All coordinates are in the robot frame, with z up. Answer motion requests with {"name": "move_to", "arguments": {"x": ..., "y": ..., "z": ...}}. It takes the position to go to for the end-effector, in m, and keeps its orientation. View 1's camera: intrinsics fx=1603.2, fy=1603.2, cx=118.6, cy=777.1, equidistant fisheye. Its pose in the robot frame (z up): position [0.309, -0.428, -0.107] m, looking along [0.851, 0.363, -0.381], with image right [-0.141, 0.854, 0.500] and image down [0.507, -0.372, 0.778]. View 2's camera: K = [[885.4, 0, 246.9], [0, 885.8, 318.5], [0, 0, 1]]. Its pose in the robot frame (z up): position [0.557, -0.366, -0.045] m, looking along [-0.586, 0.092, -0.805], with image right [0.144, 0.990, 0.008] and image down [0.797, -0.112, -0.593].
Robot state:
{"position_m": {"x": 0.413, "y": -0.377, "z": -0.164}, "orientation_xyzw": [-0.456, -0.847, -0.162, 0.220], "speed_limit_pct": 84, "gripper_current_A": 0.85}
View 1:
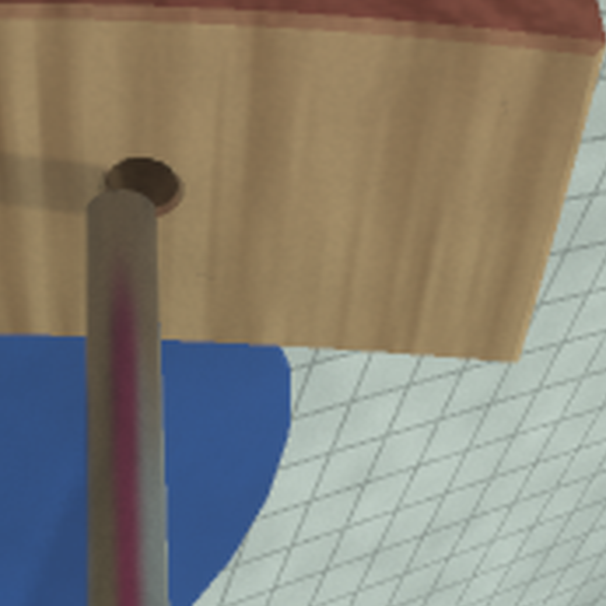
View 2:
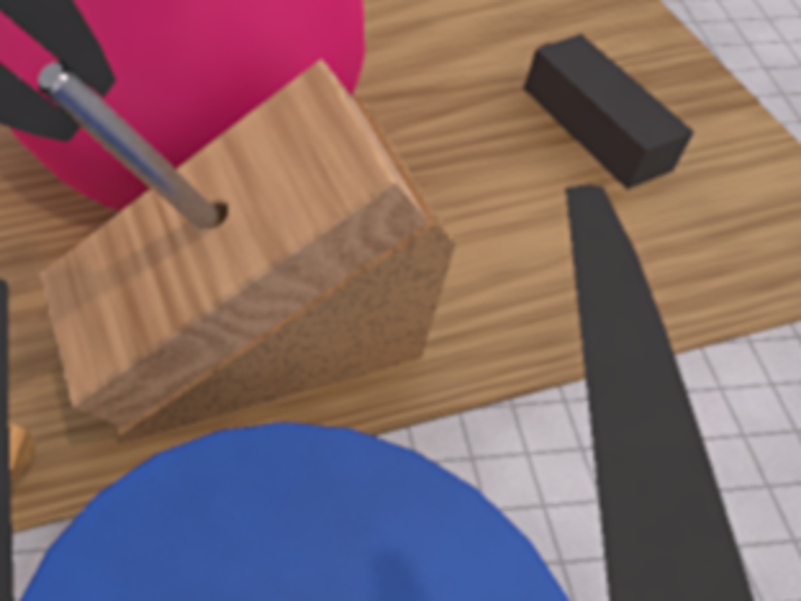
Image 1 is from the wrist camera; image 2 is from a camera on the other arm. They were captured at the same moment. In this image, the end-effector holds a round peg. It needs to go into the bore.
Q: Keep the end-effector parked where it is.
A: {"name": "move_to", "arguments": {"x": 0.413, "y": -0.377, "z": -0.164}}
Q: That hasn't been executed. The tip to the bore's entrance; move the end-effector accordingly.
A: {"name": "move_to", "arguments": {"x": 0.412, "y": -0.375, "z": -0.164}}
